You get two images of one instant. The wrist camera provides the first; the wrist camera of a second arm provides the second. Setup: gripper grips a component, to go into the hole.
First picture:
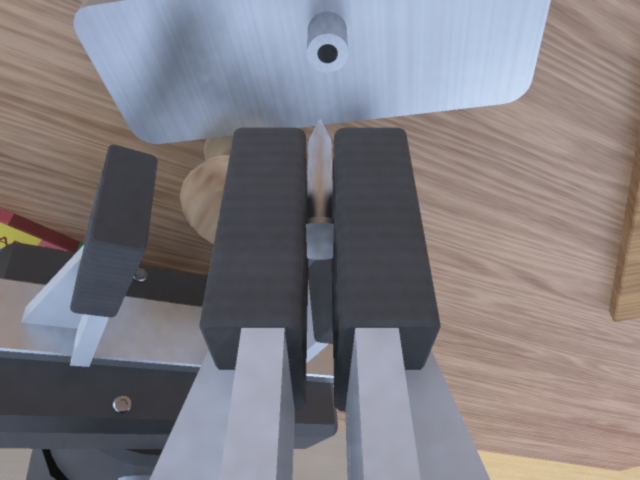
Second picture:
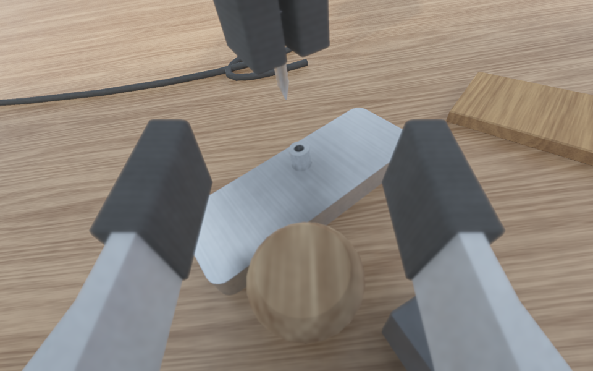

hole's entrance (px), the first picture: (327, 53)
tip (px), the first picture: (320, 120)
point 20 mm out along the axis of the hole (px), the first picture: (328, 110)
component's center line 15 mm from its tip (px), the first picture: (320, 178)
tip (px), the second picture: (286, 99)
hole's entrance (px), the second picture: (299, 148)
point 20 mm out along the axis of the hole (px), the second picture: (292, 108)
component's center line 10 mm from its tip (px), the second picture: (281, 72)
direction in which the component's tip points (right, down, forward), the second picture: [0.12, 0.63, 0.76]
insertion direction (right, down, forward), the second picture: [0.12, 0.63, 0.76]
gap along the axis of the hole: 24.1 mm
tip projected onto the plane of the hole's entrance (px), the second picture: (294, 149)
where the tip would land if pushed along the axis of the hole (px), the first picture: (320, 50)

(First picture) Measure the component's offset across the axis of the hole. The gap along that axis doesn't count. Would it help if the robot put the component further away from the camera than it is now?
Yes

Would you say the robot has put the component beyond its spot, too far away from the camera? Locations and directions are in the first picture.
No

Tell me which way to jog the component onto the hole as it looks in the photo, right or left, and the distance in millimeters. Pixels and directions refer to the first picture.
Right, 1.6 millimeters

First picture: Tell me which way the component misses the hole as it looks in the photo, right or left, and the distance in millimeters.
Left, 1.6 millimeters
